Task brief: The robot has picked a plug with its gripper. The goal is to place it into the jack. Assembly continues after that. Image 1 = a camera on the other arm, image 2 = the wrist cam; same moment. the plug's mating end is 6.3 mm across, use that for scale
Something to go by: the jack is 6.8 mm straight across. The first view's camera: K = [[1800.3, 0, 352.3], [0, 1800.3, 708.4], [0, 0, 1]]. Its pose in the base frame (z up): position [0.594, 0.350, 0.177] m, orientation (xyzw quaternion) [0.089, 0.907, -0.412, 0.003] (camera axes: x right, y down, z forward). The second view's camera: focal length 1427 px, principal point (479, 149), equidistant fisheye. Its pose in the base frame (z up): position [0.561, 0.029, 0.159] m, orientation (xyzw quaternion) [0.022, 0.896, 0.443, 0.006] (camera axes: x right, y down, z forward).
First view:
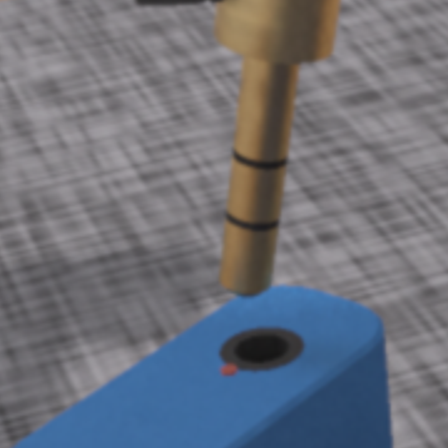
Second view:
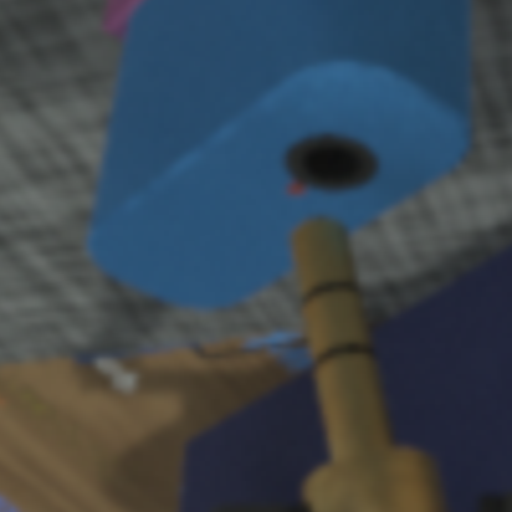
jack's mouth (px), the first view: (261, 349)
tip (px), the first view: (244, 288)
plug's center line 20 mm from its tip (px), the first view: (263, 128)
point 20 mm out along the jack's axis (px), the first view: (242, 197)
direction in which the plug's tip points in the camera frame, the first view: [-0.15, 0.75, 0.64]
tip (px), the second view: (316, 228)
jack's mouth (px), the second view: (331, 163)
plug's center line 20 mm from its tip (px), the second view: (351, 390)
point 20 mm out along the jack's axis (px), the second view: (321, 319)
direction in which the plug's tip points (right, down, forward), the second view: [-0.23, -0.78, 0.58]
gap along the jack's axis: 9 mm
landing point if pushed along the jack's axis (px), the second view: (321, 164)
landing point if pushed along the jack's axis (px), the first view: (252, 350)
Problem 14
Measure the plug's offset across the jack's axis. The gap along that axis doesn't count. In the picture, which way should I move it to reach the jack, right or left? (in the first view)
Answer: right
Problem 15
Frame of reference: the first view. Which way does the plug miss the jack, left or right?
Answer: left
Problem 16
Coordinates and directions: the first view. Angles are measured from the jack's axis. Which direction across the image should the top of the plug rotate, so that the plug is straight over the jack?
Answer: Left
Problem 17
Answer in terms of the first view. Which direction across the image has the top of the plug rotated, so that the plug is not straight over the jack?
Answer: Right
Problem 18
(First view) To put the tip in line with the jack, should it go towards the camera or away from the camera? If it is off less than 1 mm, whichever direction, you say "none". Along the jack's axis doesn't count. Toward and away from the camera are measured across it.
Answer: none
